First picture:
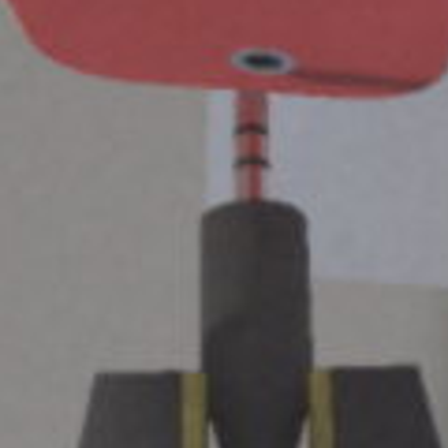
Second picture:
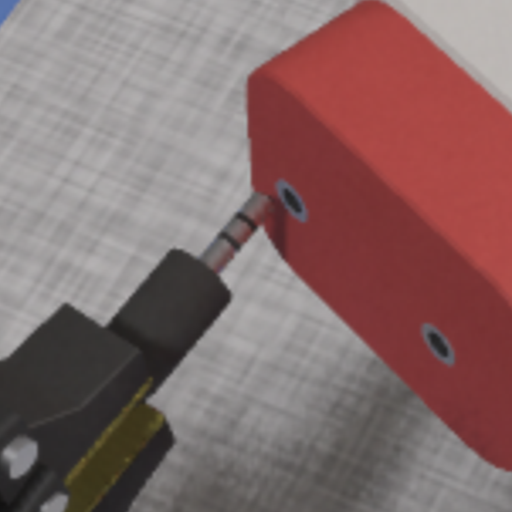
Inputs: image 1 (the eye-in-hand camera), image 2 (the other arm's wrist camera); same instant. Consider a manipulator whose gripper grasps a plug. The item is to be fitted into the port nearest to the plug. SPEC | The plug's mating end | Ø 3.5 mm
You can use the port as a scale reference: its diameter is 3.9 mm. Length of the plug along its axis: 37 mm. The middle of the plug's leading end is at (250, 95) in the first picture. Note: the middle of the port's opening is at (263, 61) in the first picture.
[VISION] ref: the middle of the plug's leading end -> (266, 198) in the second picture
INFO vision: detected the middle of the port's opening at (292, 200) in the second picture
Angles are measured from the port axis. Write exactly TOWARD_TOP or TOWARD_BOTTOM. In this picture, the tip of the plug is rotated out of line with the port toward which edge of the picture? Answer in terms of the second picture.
TOWARD_TOP
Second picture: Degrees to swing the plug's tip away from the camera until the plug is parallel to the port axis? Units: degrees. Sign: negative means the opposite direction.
-1
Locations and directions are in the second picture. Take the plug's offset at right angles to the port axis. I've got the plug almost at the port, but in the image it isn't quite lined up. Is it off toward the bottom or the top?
top
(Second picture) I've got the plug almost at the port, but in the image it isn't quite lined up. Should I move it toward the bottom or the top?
bottom
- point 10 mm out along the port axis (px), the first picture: (254, 162)
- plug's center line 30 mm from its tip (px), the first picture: (257, 385)
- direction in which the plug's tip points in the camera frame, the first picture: [-0.02, -0.94, 0.33]
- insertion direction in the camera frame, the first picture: [0.08, -0.99, 0.10]
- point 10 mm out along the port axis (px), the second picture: (232, 241)
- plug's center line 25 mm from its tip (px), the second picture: (147, 339)
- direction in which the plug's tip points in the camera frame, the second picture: [0.58, -0.76, 0.28]
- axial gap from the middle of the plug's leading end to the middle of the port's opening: 3 mm
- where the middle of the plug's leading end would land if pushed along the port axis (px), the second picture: (282, 186)
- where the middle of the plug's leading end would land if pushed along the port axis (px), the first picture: (252, 67)
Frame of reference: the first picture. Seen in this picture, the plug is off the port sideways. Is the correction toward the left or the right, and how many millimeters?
Toward the right, 1 mm
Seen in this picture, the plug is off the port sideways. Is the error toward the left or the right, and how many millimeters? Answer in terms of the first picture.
Toward the left, 1 mm
